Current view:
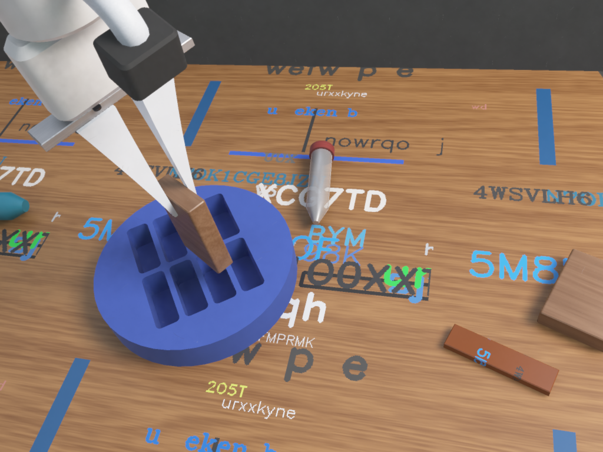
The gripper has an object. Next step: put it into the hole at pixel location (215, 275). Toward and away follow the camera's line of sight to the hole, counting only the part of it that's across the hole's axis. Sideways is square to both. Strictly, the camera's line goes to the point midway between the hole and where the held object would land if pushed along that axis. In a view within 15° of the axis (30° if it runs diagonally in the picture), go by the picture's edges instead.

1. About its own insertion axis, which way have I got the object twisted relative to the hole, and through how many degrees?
Counterclockwise, through 19 degrees.
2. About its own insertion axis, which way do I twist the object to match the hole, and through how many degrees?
Clockwise, through 19 degrees.
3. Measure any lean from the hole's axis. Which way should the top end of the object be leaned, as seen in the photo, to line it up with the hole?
Right
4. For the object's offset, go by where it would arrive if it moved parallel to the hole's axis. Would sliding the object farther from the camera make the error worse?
Yes
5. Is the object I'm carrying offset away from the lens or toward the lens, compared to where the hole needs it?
It's offset away from the lens.
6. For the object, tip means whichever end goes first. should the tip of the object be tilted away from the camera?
yes
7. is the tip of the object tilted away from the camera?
no
